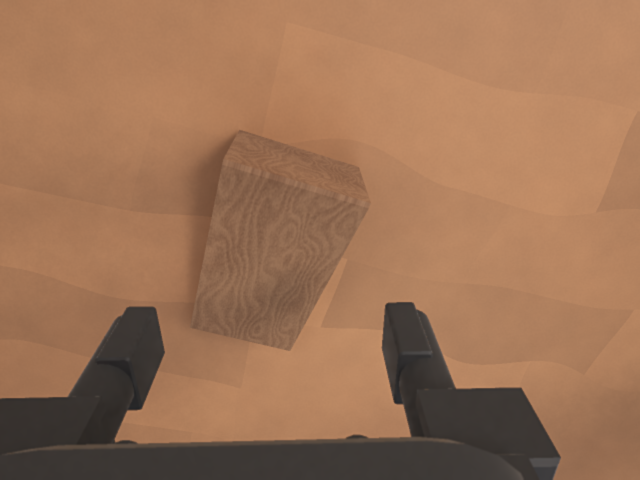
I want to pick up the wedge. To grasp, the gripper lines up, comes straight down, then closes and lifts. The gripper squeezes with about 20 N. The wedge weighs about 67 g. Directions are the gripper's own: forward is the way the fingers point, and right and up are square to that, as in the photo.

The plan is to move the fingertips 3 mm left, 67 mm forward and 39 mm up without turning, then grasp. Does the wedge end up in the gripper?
No.

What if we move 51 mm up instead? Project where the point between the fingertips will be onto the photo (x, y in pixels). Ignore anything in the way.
(261, 147)

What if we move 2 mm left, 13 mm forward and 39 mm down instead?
(273, 395)

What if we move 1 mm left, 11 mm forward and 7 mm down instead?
(272, 325)

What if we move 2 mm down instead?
(273, 334)

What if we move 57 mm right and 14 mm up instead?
(484, 280)

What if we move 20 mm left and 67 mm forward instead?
(233, 225)

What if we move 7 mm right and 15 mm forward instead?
(299, 297)
